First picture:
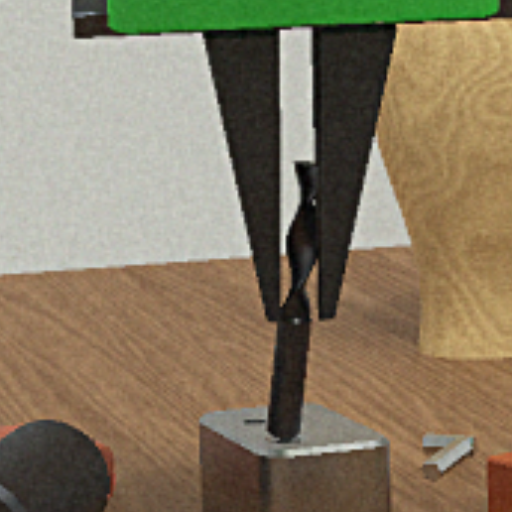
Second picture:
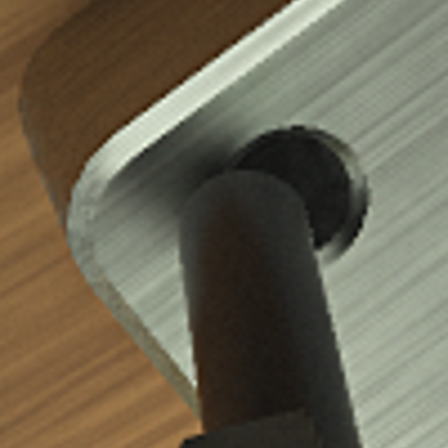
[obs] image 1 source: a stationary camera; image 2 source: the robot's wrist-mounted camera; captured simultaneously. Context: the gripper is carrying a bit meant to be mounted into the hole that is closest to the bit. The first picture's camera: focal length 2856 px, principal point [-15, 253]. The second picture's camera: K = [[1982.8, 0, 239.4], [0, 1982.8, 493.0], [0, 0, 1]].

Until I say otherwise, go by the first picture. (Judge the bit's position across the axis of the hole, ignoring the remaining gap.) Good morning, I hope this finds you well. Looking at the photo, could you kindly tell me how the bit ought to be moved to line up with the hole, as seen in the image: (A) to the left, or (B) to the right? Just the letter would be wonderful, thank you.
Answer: B
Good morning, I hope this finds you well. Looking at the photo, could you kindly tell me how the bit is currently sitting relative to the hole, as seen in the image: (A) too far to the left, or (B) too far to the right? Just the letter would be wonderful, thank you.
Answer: A
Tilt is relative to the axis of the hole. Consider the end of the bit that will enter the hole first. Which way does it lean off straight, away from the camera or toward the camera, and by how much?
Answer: Away from the camera, 9°
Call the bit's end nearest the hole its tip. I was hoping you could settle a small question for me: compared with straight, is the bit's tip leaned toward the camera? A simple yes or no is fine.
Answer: No
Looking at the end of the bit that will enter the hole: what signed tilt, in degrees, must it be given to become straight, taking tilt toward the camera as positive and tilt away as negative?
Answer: 9°
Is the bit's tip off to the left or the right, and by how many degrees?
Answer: The left, 7°
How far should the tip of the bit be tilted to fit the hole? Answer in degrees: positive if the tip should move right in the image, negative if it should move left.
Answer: +7°
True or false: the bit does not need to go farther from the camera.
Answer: False
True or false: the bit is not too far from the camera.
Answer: True
